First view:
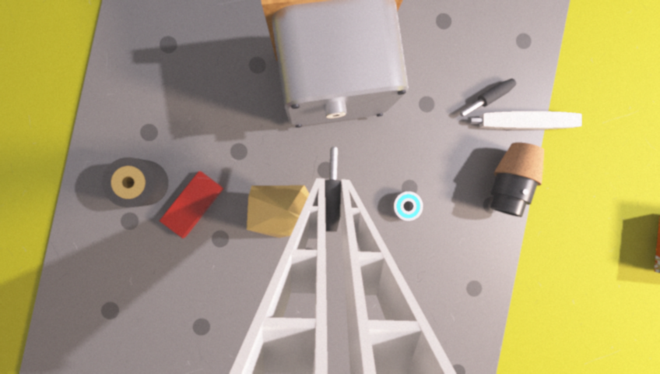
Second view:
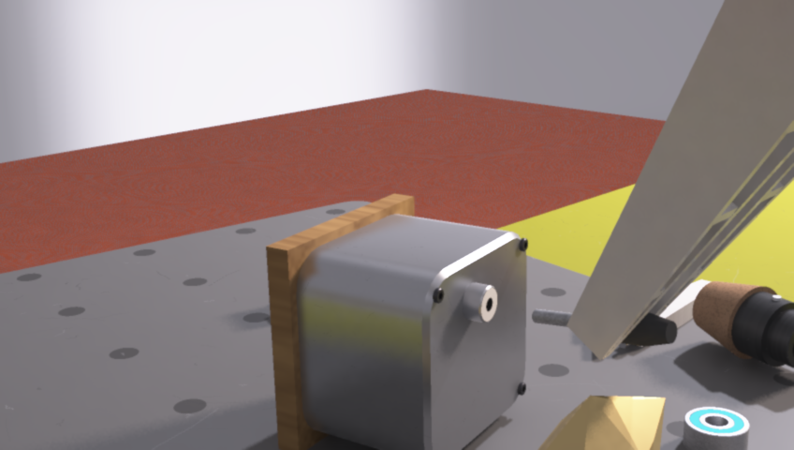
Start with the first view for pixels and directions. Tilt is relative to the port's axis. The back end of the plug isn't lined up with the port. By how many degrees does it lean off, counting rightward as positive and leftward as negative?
-10.1°
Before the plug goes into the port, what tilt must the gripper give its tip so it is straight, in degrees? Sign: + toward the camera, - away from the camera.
+10.0°
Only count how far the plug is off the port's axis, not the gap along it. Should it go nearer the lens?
No
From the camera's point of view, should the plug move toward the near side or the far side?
Toward the far side.
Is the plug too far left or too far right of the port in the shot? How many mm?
Left, 3.6 mm
